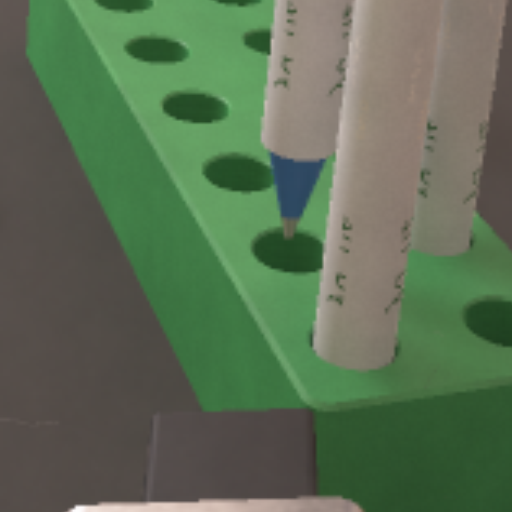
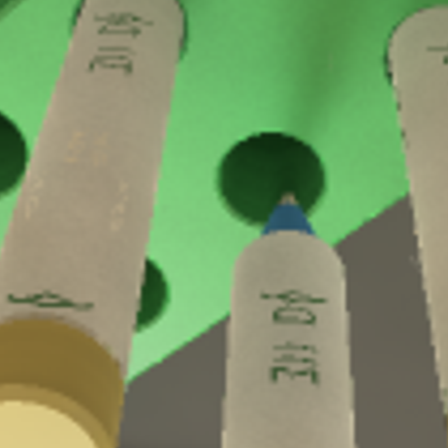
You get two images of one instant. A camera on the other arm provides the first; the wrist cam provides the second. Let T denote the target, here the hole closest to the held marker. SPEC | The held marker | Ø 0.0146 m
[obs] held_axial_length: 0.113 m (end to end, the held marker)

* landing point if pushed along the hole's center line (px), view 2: [288, 183]
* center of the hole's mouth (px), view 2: [271, 181]
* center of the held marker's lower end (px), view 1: [288, 236]
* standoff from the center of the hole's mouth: 4.1 mm
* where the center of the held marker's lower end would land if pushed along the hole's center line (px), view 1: [286, 254]
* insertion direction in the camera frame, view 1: [-0.09, 0.95, 0.31]
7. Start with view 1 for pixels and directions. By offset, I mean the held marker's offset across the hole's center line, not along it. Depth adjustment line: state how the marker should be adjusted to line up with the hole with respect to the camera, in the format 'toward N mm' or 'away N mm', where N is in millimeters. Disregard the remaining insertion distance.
away 2.2 mm
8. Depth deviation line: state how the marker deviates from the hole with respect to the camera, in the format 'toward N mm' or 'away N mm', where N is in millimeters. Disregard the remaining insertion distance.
toward 2.2 mm
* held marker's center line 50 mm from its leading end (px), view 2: [288, 421]
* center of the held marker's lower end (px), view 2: [288, 198]
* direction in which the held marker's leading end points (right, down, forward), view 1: [-0.09, 0.95, 0.31]
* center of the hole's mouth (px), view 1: [292, 249]
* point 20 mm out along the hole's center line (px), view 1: [302, 159]
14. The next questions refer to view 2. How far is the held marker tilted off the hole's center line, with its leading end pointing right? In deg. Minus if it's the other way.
0
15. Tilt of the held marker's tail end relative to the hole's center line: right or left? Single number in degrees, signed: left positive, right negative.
0
